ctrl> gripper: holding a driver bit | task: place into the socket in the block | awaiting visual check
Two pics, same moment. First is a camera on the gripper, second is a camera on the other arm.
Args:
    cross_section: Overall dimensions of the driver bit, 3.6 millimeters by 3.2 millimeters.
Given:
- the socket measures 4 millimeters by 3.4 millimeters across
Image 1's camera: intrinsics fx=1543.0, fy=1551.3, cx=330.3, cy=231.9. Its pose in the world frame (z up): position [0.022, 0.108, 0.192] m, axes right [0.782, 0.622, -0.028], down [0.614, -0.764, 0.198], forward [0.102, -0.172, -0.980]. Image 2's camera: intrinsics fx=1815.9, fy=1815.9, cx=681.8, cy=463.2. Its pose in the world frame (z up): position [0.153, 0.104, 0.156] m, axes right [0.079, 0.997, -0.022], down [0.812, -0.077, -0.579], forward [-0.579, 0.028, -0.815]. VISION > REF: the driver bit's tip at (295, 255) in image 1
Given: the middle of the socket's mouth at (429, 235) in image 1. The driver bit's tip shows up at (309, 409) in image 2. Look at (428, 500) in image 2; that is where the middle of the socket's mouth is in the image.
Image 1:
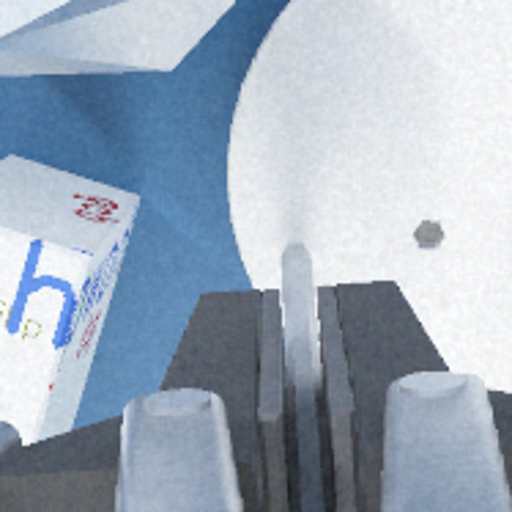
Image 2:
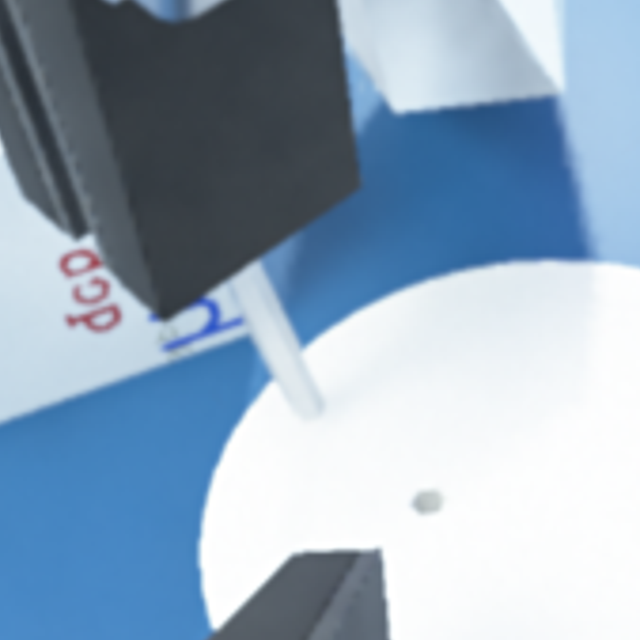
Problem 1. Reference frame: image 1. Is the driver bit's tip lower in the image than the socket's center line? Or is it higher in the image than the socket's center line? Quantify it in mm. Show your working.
Tip at (295, 255), socket at (429, 235)
Gap along the axis ≈ 1.5 mm
Pushed straight in, it lands at (296, 252)
Its miss has a component of 18.1 px toward the bottom of the picture
Scale that way ≈ 8.08 px/mm
Offset = 18.1 / 8.08 = 2.2 mm
Final answer: Lower, 2.2 mm
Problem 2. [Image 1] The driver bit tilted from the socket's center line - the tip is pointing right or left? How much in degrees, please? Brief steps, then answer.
Tip at (295, 255)
50 mm back along its center line: (308, 438)
If it were straight, that would be at (268, 375)
The difference has a component of 39.4 px right
At about 11.12 px/mm, that's 39.4 / 11.12 = 3.5 mm
Its rear end leans asin(3.5 / 50) = 4° that way, so its tip points left
Final answer: Left, 4°
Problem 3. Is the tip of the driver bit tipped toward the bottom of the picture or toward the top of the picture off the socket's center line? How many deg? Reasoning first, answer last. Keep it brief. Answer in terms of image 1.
Tip at (295, 255)
50 mm back along its center line: (308, 438)
If it were straight, that would be at (268, 375)
The difference has a component of 64.7 px toward the bottom of the picture
At about 10.72 px/mm, that's 64.7 / 10.72 = 6.0 mm
Its rear end leans asin(6.0 / 50) = 7° that way, so its tip points toward the top of the picture
Final answer: Up, 7°
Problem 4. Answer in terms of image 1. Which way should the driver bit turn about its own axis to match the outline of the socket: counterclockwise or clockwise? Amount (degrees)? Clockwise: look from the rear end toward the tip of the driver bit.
Clockwise, 8°
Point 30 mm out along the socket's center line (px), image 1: (439, 294)
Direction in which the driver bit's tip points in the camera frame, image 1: [-0.04, -0.32, 0.95]
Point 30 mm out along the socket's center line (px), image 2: (380, 301)
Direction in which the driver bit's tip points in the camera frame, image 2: [0.06, 0.46, 0.88]
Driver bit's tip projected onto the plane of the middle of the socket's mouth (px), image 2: (312, 418)
